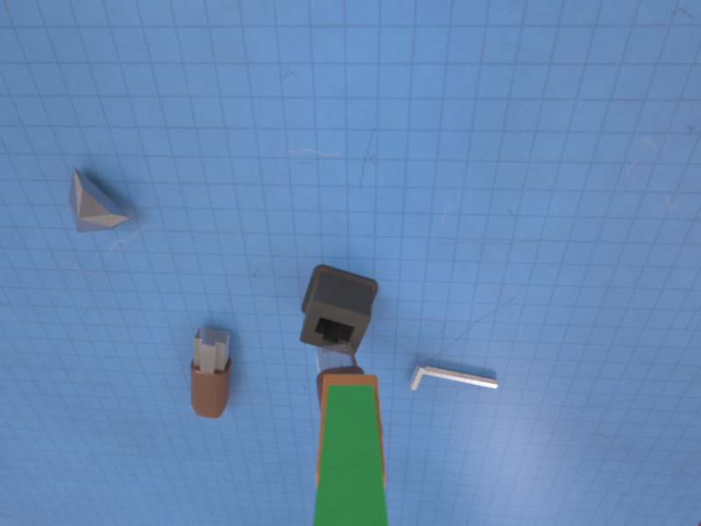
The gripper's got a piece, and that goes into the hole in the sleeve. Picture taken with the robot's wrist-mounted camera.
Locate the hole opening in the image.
[334, 329]

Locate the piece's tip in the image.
[333, 353]

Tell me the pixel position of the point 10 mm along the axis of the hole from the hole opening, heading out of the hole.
[331, 351]

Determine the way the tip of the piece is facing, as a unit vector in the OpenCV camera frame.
[-0.17, -0.40, 0.90]

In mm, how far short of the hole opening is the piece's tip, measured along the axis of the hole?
4 mm

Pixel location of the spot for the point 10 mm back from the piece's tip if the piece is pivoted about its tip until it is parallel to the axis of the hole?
[330, 376]

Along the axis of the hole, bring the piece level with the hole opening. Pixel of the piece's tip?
[334, 344]

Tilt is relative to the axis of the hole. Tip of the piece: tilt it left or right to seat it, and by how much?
Right by 13°

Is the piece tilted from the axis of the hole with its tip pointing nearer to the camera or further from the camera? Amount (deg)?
further, 12°

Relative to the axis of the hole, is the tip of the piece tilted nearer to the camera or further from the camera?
further

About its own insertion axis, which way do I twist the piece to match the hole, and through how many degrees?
Clockwise, through 18 degrees.

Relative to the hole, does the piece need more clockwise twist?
Yes.

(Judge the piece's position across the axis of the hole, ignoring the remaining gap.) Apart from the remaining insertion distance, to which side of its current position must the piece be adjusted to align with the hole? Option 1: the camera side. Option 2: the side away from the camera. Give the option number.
1

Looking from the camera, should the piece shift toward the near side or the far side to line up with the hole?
Near side

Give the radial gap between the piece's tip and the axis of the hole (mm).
7 mm
